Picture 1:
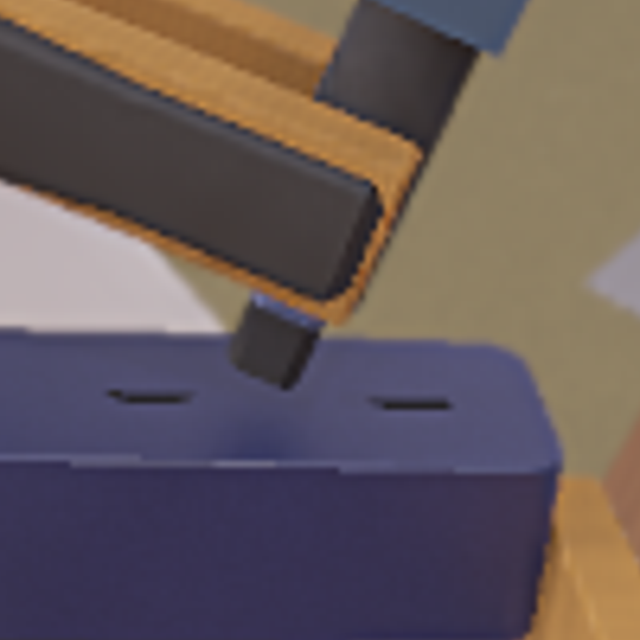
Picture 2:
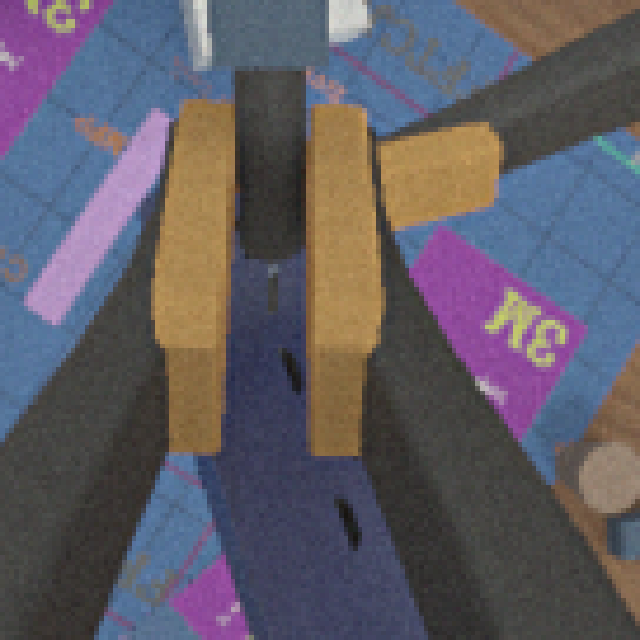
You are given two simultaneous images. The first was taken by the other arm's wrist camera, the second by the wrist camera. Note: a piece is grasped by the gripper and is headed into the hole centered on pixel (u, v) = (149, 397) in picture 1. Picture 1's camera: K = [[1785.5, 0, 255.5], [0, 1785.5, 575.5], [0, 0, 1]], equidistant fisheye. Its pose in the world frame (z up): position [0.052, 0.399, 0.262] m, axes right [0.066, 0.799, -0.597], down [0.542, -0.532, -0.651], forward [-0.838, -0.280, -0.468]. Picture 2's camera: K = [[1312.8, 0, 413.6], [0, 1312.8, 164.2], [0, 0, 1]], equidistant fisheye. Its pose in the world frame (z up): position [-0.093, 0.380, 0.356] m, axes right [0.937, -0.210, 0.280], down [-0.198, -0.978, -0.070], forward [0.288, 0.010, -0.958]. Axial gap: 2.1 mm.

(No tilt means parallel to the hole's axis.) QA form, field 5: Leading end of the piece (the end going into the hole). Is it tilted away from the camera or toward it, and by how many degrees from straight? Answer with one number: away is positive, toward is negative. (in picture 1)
1.9°
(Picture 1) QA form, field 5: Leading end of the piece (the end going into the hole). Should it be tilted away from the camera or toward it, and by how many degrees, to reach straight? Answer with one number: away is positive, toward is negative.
-1.9°
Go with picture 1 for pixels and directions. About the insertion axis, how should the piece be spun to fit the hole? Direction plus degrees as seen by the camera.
CCW 17.0°
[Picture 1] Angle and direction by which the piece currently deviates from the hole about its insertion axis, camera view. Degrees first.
17.0° clockwise
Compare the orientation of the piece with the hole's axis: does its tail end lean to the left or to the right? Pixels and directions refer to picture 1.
Right
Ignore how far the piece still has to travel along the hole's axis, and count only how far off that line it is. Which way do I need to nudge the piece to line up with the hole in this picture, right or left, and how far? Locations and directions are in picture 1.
Left, 8.0 mm
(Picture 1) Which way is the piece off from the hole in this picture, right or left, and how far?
Right, 8.0 mm
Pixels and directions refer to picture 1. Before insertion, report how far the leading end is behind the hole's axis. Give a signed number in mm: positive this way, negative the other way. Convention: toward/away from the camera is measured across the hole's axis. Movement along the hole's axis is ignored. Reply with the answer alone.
+0.5
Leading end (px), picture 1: (257, 376)
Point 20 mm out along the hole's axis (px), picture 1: (161, 149)
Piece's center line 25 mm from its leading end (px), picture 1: (390, 87)
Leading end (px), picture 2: (273, 303)
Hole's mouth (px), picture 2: (292, 369)
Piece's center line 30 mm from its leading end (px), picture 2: (270, 61)
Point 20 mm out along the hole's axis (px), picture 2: (298, 254)
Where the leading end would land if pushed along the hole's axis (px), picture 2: (273, 314)
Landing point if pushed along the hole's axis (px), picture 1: (255, 400)
